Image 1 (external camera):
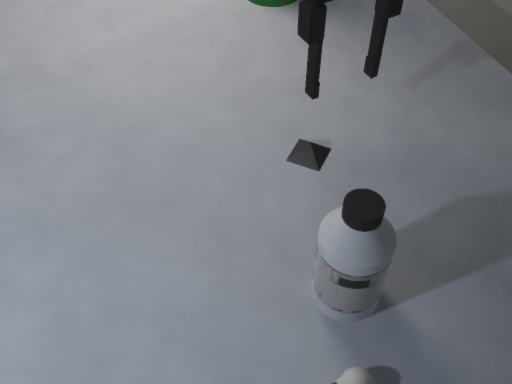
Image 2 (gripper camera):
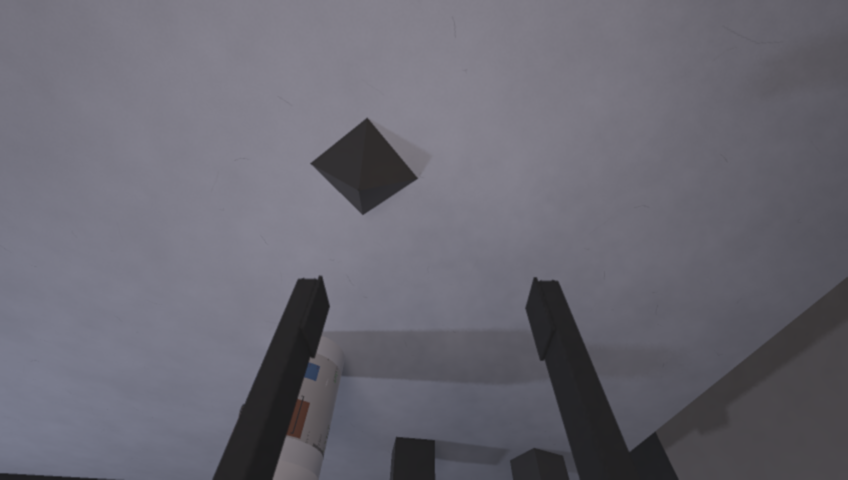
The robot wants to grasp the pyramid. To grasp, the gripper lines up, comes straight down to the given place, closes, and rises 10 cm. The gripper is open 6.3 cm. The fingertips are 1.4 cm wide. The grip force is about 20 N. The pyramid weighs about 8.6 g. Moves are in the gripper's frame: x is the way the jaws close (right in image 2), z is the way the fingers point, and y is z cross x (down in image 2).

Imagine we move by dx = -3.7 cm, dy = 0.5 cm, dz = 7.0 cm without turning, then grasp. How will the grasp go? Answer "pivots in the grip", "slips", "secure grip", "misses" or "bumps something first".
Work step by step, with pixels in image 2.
Open fingertips: [286, 190] and [417, 191]
Their height above the table: 1.2 cm
Way in: clear.
The fingers overlap it by 0.7 cm from their tips.
They meet a corner or a slope.
That's too steep for friction to hold.
Answer: slips

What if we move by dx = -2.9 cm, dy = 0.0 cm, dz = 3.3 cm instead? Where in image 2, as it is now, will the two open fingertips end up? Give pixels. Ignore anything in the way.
[272, 228] and [434, 229]

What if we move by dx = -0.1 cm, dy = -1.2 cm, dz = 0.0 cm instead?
[317, 262] and [534, 264]

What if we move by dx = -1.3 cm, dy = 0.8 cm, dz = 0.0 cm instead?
[292, 308] and [484, 310]

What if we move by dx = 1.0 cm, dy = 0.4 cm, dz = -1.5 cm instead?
[352, 340] and [575, 342]

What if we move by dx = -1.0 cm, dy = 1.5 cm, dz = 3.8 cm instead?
[330, 248] and [478, 249]

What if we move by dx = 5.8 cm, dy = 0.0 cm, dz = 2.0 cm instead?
[502, 250] and [680, 252]
